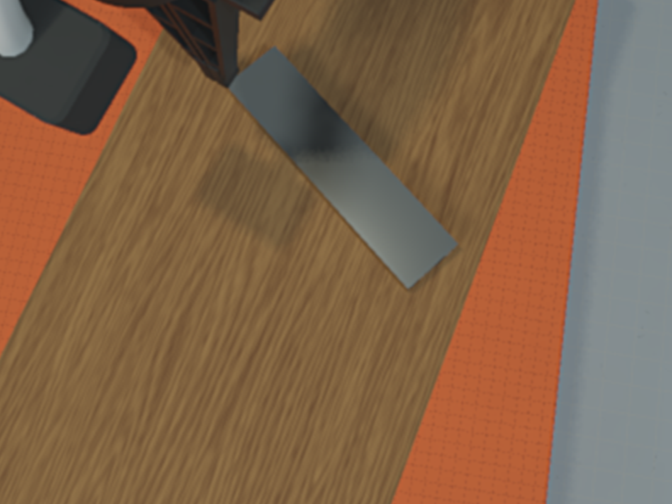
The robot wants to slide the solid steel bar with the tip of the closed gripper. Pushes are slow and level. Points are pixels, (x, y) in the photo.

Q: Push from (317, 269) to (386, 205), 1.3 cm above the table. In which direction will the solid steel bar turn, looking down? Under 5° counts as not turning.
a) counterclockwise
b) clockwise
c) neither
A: a
